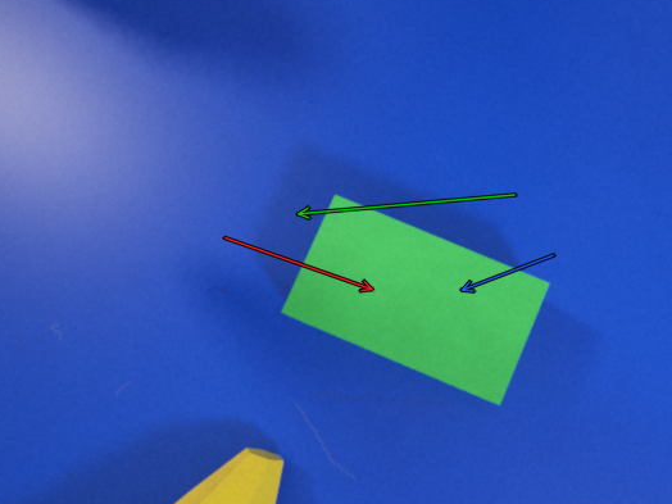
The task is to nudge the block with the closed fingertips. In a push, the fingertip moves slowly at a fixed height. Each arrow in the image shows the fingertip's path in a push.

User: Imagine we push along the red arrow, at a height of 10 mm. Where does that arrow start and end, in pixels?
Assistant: From (224, 237) to (371, 289)

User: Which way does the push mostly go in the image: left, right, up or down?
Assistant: right

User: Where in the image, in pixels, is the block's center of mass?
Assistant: (417, 303)

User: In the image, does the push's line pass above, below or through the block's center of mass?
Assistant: Through it

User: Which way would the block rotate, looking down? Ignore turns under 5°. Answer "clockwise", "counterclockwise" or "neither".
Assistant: neither
